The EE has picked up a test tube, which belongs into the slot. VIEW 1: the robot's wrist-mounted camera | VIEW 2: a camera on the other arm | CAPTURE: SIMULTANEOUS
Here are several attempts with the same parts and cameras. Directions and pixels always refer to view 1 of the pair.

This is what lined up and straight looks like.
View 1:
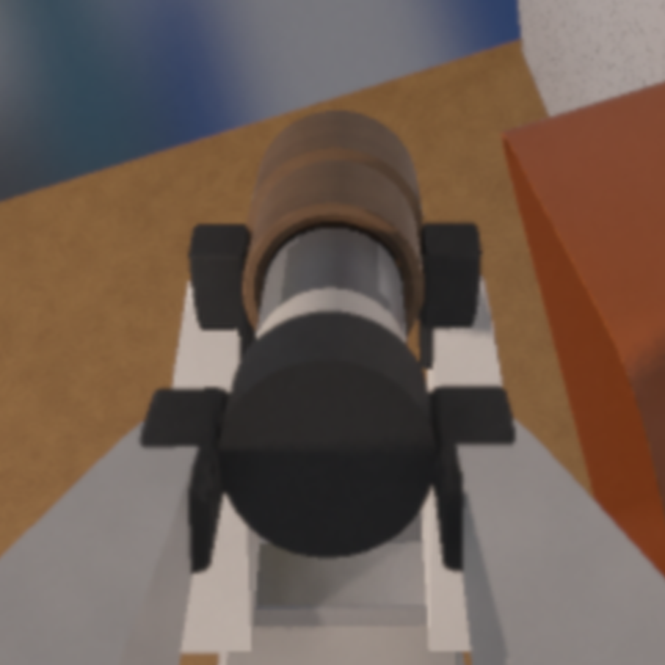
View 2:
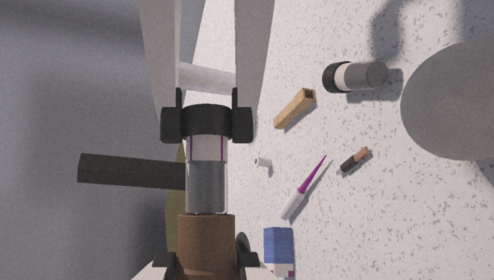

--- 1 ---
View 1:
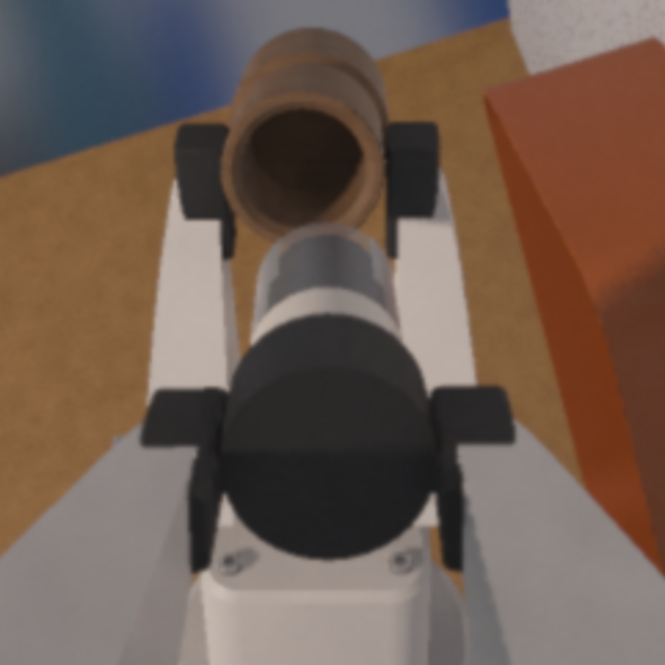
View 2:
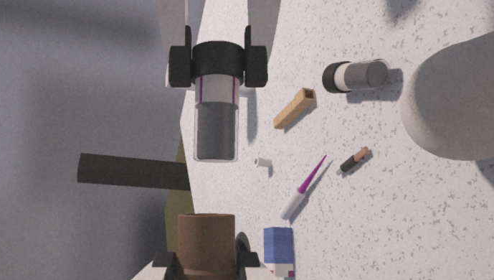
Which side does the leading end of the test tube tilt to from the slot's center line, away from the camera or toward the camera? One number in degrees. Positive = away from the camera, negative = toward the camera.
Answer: -2
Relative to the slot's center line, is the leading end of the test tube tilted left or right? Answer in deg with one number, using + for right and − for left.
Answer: -2
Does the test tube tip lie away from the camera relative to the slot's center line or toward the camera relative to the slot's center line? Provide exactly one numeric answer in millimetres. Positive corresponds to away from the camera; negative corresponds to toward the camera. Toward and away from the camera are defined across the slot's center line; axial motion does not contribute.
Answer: 10
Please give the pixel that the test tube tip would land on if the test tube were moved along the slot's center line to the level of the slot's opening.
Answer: (328, 230)
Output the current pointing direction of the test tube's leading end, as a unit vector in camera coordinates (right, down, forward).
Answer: [-0.02, -0.26, 0.96]

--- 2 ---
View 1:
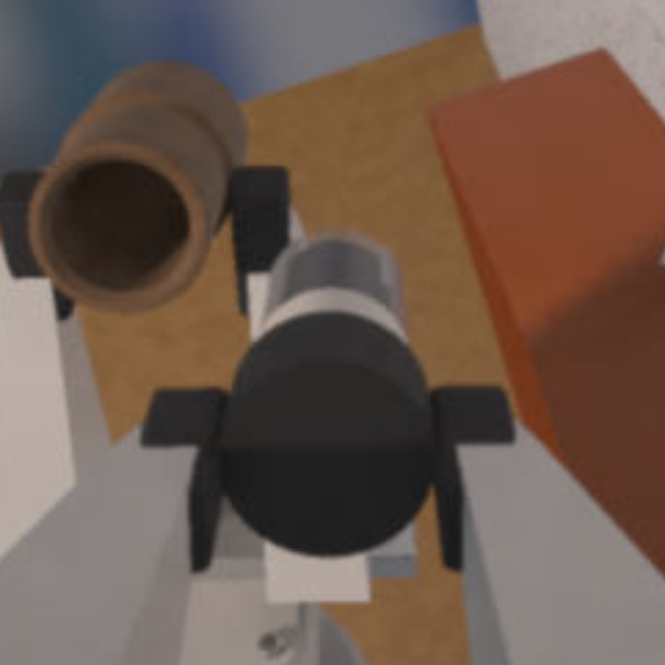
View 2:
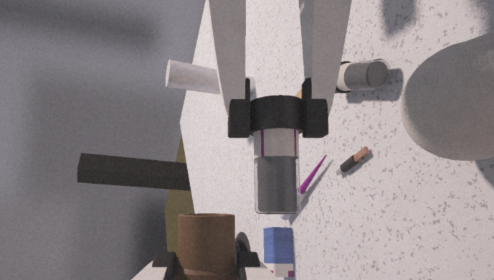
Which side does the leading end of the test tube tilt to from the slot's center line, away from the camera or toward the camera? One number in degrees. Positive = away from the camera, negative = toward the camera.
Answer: 0
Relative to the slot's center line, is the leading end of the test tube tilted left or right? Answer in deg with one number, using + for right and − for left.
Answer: 0
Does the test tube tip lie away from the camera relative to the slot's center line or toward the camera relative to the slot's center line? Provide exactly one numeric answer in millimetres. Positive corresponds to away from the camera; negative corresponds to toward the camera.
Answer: 0
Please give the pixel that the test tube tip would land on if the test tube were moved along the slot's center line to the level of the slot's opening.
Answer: (336, 288)
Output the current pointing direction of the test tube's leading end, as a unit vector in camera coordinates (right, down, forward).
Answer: [0.01, -0.23, 0.97]

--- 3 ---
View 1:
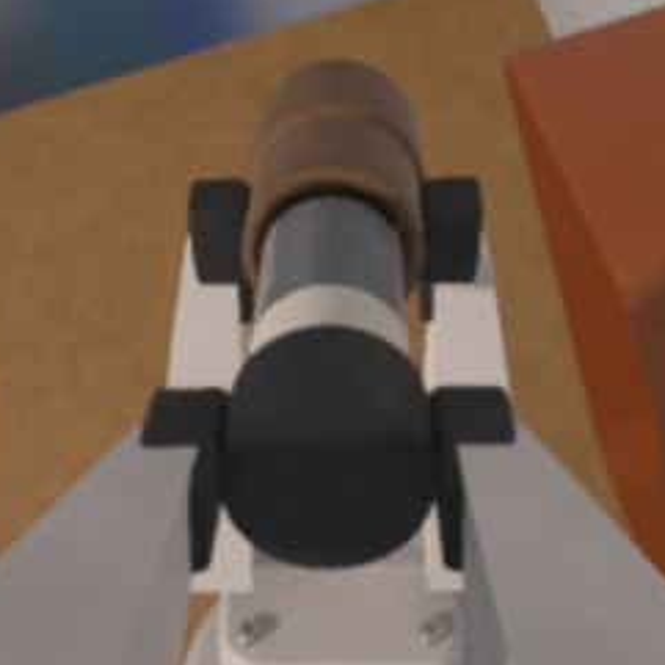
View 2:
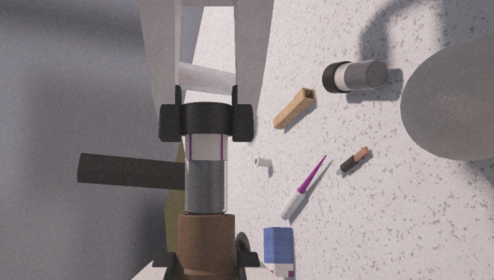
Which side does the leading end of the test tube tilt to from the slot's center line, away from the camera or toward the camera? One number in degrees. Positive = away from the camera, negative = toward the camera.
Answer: -6
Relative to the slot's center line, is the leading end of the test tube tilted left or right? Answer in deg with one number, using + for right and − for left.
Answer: 0
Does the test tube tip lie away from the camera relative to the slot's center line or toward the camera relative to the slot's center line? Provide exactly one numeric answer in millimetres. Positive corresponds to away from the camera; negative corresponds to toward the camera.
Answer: 0
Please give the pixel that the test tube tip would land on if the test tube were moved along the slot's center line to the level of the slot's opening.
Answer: (332, 252)
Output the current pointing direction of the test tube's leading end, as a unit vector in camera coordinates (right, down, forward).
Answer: [0.00, -0.40, 0.92]

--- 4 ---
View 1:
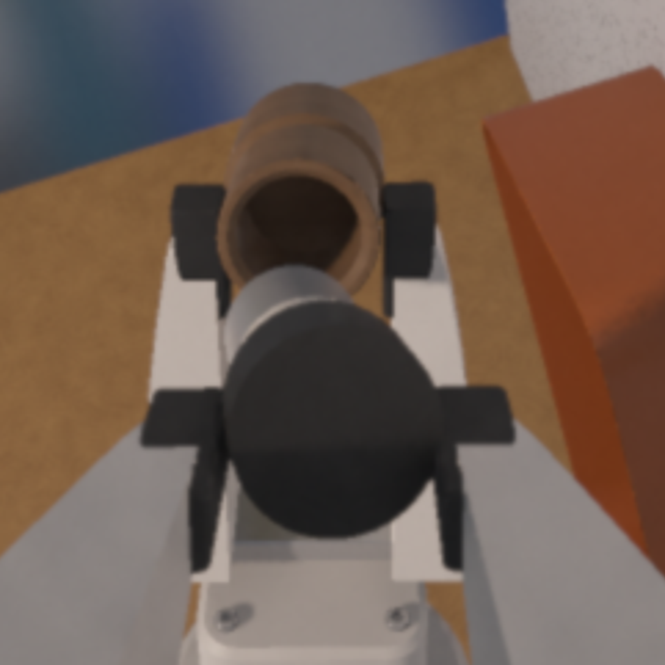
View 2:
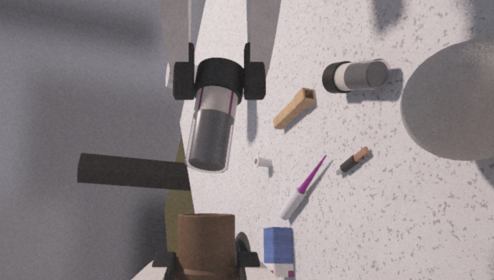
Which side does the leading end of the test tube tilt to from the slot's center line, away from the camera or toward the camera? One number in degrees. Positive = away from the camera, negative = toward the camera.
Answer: 12
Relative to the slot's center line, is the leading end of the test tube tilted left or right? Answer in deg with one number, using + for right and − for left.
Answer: -7
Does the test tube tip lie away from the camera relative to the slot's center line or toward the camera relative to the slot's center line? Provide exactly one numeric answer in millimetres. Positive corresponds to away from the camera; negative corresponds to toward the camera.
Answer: 7
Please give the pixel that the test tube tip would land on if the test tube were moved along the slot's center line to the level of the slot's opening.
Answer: (298, 278)
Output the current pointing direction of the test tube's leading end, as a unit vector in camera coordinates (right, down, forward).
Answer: [-0.14, -0.05, 0.99]

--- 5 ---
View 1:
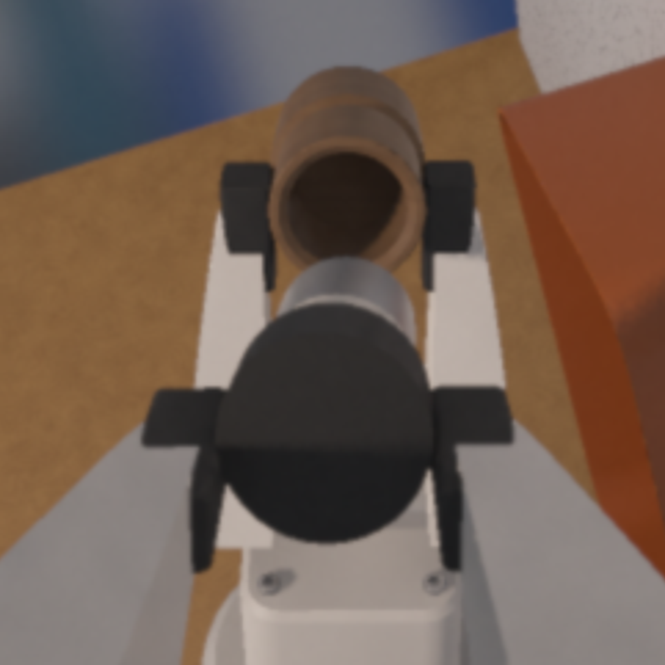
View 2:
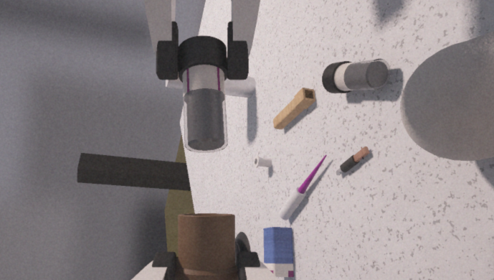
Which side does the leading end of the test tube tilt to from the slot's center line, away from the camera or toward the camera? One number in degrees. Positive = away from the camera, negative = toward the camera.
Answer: 8
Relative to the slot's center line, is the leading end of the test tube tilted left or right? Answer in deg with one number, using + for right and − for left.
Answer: 3
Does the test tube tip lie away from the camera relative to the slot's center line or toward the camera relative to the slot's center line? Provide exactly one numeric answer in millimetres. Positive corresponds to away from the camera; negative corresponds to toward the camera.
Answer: 7
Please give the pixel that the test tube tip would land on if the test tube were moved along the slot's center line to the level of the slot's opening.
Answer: (347, 250)
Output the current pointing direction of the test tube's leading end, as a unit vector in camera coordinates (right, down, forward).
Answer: [0.05, -0.09, 0.99]
